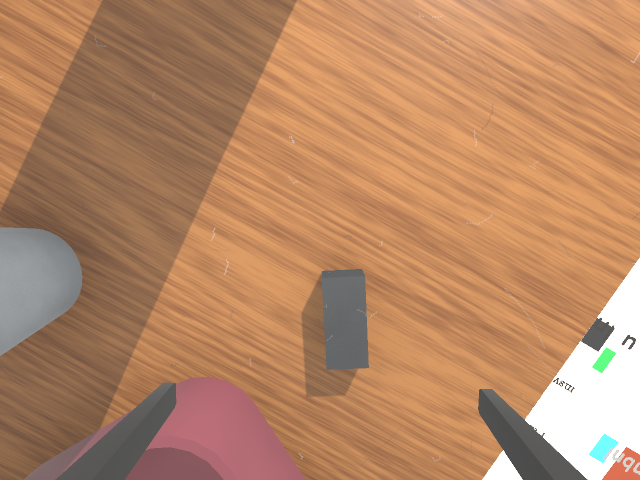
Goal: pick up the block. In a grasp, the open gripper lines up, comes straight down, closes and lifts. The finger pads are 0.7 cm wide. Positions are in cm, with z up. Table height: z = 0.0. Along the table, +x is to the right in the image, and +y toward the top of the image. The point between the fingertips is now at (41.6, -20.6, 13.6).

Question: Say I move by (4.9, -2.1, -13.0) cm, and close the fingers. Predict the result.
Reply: A finger hits the block on the way in.

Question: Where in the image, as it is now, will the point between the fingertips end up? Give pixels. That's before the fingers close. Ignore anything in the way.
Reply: (410, 319)

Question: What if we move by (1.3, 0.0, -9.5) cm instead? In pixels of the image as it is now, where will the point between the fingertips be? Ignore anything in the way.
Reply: (353, 300)

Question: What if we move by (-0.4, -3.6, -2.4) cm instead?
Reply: (315, 461)
